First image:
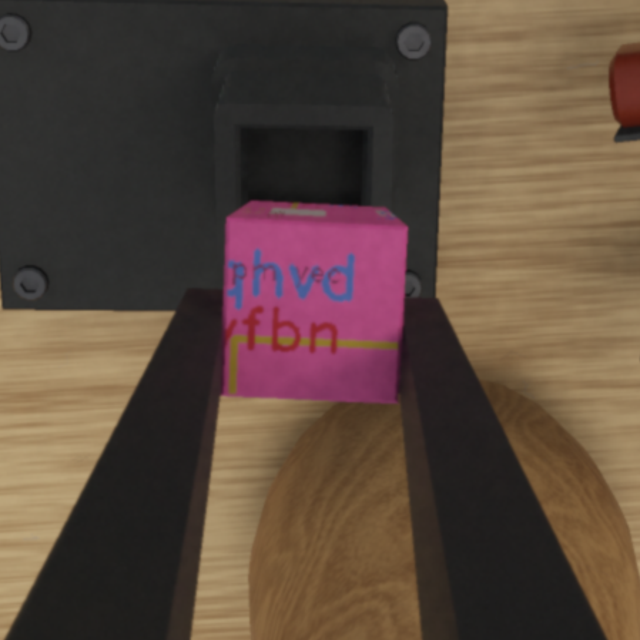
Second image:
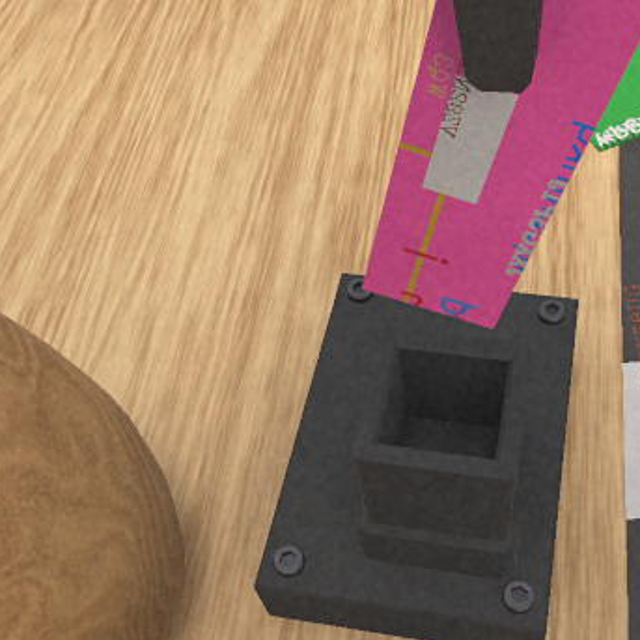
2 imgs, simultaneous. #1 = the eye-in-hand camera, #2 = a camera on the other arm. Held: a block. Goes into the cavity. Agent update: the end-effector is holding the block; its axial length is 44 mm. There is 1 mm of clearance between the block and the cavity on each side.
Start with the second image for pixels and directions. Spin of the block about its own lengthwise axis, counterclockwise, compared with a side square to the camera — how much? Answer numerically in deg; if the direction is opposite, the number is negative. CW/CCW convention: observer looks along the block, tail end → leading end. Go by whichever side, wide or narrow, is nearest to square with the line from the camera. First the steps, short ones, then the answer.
Across its leading end, its midline runs from [376, 240] to [502, 279]
Square to the camera, that would run from [378, 236] to [501, 283]
So it's rolled about 5° counterclockwise
Answer: 5
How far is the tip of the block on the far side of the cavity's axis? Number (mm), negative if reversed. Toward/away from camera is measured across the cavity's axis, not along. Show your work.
The second image: leading end at [440, 259], cavity at [445, 398]
The first image: leading end at [315, 270], cavity at [303, 192]
Let g be the gap along the axis, d the offset away from the second image's camera, and s the offset to the right in the second image
s ≈ -0.4 mm
In the second image it looks 16.7 mm out along the axis: 0.53 g + 0.84 d = 16.7
In the first image it looks 1.7 mm across the axis (right is positive): -0.98 d - 0.19 s = 1.7
Solving: g = 34.1 mm, d = -1.7 mm
Answer: -1.7
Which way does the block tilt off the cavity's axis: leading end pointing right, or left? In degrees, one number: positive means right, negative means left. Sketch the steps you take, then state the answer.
Leading end at [440, 259]
20 mm back along its center line: [487, 133]
If it were straight, that would be at [438, 124]
The difference has a component of 48.9 px right
At about 10.01 px/mm, that's 48.9 / 10.01 = 4.9 mm
Its tail end leans asin(4.9 / 20) = 14° that way, so its leading end points left
Answer: -14
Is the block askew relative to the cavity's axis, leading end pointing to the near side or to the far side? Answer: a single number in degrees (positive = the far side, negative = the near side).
2
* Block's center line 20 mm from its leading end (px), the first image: [314, 286]
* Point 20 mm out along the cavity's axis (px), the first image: [302, 234]
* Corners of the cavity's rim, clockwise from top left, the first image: [239, 128], [368, 131], [365, 252], [241, 251]
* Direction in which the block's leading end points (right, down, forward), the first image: [-0.06, -0.14, 0.99]
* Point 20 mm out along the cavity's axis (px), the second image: [444, 319]
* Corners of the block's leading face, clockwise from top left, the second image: [391, 193], [512, 231], [492, 330], [361, 290]
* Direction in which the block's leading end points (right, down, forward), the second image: [-0.20, 0.47, 0.86]
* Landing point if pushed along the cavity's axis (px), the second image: [442, 408]
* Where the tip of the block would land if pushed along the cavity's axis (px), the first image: [316, 192]
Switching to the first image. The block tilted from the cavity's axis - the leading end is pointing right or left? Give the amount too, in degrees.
0 degrees
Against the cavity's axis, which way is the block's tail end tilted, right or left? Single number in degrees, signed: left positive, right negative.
0
